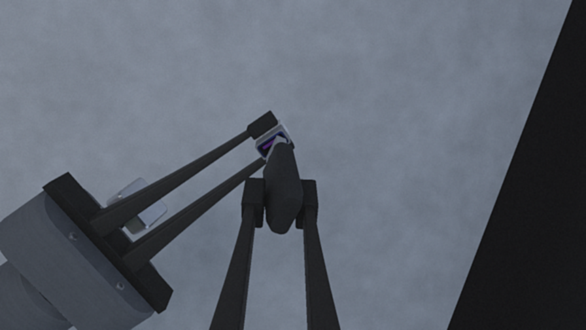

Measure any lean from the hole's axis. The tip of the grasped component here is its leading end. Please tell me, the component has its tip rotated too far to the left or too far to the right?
Too far to the left.
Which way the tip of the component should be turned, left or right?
It should be turned to the right.
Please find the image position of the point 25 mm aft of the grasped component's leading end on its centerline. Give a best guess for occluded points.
[279, 176]
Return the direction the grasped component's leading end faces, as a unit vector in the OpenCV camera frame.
[-0.10, -0.46, 0.88]
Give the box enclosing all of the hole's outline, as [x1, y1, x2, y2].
[258, 132, 287, 156]
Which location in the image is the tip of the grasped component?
[275, 148]
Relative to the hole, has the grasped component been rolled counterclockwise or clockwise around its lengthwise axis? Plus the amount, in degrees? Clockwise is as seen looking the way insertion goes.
32 degrees counterclockwise
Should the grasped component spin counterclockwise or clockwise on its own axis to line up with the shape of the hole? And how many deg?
32 degrees clockwise
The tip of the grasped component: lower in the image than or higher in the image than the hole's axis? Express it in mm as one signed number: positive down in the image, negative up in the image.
-1
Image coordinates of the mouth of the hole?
[272, 144]
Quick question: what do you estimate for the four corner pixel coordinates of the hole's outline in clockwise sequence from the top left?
[258, 147], [280, 132], [287, 141], [264, 156]
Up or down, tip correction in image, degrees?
Down 12°
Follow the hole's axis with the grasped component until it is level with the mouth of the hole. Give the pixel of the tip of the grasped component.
[275, 143]
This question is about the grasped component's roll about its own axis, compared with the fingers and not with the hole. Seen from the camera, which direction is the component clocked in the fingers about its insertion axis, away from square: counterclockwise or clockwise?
clockwise
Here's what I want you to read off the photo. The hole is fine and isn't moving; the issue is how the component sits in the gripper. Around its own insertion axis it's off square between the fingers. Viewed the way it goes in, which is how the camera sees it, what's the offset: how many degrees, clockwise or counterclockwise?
23 degrees clockwise
